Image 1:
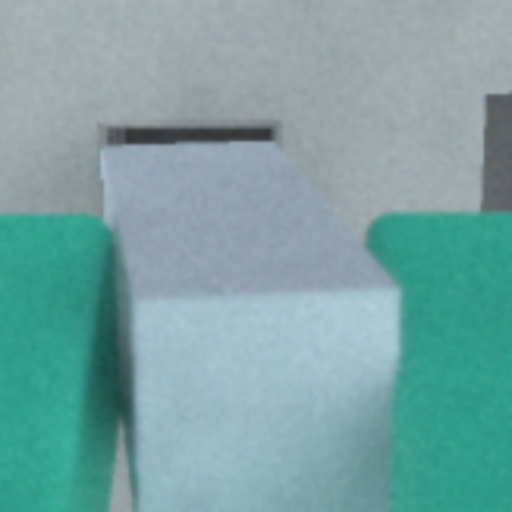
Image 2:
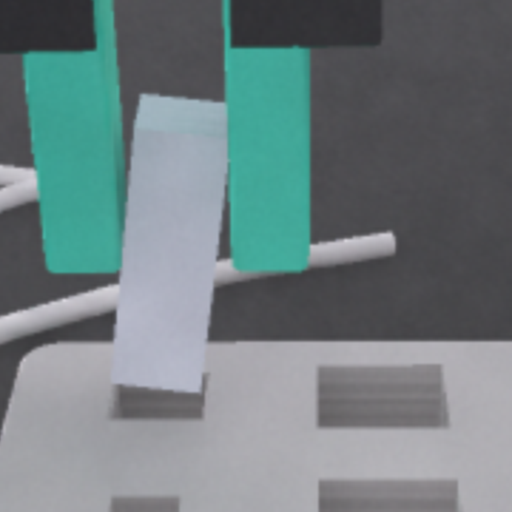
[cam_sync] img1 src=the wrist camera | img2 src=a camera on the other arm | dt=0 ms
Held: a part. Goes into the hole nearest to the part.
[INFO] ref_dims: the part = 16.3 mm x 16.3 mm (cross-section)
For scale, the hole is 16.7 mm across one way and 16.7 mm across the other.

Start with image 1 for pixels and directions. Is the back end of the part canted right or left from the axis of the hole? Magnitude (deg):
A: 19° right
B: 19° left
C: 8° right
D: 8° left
C
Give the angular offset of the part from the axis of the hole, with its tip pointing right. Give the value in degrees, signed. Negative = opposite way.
-8
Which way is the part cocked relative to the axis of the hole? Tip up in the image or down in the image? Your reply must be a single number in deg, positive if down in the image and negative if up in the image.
0
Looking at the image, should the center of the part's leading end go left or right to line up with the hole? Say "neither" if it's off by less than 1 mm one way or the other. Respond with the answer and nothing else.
neither
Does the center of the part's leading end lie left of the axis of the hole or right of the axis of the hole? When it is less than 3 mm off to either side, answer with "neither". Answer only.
neither
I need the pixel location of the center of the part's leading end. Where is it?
(189, 226)
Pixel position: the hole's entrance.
(191, 211)
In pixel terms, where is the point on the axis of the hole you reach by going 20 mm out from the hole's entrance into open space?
(184, 265)
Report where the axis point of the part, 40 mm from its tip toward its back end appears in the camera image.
(247, 369)
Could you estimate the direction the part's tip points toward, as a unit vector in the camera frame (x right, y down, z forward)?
[-0.14, -0.26, 0.96]
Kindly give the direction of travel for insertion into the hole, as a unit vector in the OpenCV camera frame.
[0.00, -0.26, 0.97]
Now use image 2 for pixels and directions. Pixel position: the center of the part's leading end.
(158, 366)
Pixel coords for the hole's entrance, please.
(159, 395)
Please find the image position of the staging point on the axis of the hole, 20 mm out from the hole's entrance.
(155, 298)
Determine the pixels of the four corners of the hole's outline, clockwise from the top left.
(118, 374), (206, 373), (202, 418), (110, 418)
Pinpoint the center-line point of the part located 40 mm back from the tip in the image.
(179, 165)
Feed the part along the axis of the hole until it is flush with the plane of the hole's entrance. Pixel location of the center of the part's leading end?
(159, 395)
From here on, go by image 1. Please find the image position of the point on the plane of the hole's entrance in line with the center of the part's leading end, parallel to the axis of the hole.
(191, 211)
